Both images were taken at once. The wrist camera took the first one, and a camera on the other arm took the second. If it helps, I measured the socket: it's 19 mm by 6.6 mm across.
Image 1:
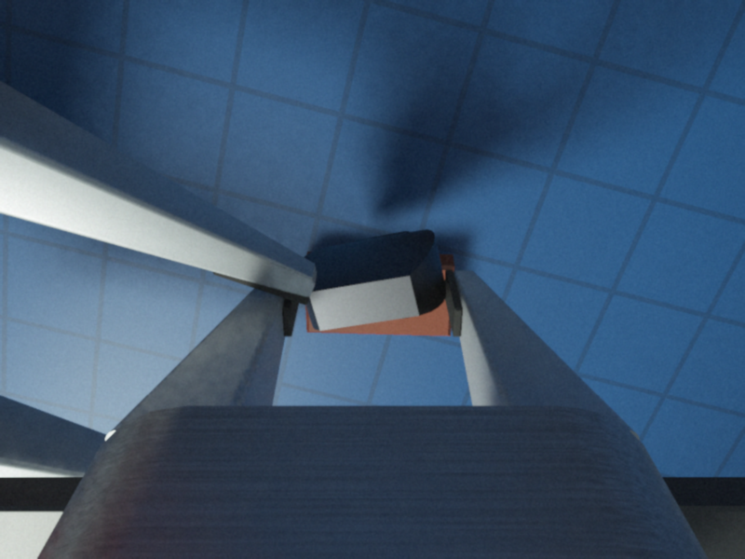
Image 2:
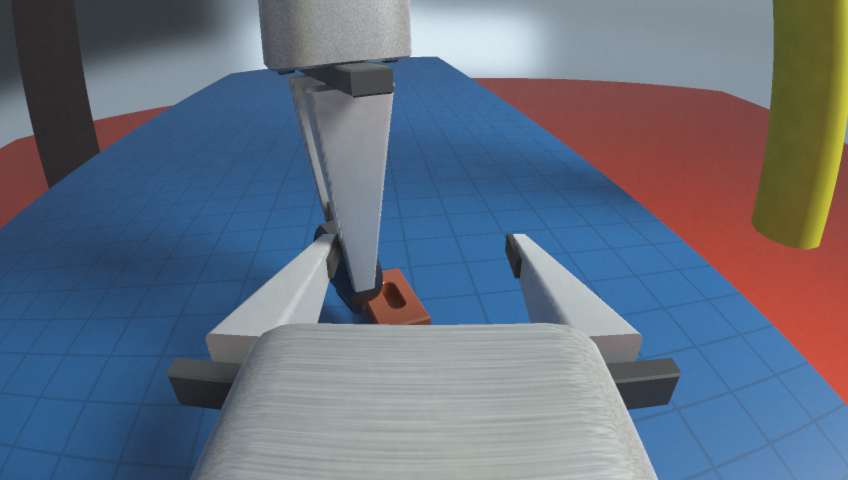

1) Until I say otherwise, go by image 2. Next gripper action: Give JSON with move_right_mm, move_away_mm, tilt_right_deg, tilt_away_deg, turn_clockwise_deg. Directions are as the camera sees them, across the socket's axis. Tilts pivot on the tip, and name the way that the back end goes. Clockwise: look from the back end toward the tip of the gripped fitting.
{"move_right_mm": 16.5, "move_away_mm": 2.8, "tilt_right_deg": -1, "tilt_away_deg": 5, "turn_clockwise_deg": 14}
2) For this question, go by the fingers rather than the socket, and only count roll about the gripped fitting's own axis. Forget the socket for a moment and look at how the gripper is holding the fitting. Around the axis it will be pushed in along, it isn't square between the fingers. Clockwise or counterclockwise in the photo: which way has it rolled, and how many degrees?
counterclockwise, 14 degrees
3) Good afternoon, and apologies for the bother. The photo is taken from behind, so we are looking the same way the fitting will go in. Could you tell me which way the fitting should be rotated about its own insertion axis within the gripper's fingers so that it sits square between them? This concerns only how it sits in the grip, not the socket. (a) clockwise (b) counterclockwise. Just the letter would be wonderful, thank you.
a
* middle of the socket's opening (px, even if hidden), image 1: [379, 305]
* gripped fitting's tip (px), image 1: [383, 245]
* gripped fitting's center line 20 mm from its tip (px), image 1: [371, 280]
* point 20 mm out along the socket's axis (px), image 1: [375, 345]
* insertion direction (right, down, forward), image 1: [0.05, -0.42, 0.90]
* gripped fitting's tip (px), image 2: [350, 300]
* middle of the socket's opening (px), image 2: [391, 294]
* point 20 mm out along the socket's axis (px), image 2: [389, 251]
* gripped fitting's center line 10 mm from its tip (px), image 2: [348, 280]
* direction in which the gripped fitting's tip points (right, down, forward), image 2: [-0.02, 0.83, 0.56]
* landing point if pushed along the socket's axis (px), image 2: [350, 302]
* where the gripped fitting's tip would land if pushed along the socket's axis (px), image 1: [383, 244]
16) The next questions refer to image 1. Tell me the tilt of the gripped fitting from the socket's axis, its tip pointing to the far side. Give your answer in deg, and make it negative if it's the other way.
-1
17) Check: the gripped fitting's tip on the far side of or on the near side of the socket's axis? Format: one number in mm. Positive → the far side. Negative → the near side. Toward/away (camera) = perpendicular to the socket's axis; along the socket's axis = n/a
-16.7
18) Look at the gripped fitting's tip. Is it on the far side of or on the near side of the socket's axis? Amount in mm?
near side, 16.7 mm
